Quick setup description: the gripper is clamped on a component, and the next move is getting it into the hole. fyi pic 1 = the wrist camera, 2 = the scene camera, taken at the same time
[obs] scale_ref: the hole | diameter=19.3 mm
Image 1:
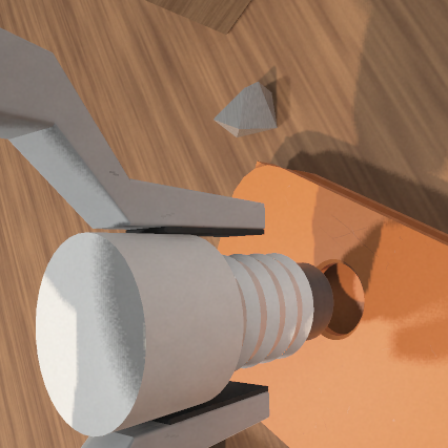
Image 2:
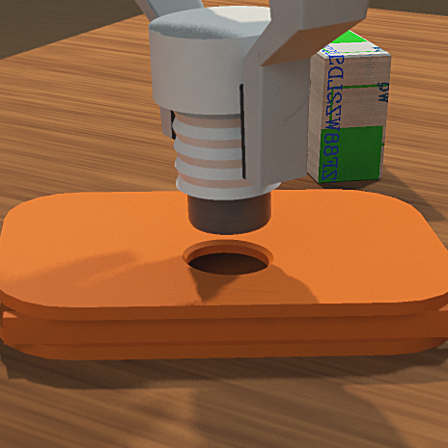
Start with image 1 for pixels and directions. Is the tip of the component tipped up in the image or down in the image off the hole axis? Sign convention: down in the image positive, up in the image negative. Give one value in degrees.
-1
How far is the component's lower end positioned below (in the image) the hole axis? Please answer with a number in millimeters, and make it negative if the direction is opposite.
-0.5
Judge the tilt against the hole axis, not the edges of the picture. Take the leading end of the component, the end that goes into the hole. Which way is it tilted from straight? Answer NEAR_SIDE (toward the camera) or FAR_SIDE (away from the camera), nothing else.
FAR_SIDE
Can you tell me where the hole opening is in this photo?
[333, 299]
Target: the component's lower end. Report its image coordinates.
[305, 300]
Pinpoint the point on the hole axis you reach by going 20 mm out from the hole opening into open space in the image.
[267, 307]
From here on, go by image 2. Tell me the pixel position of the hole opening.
[227, 256]
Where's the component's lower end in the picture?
[229, 219]
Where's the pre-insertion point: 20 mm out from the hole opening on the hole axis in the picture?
[230, 175]
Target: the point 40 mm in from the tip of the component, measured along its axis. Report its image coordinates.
[223, 48]
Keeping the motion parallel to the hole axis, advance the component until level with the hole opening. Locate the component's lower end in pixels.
[228, 257]
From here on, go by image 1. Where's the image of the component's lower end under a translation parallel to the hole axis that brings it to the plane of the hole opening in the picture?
[333, 297]
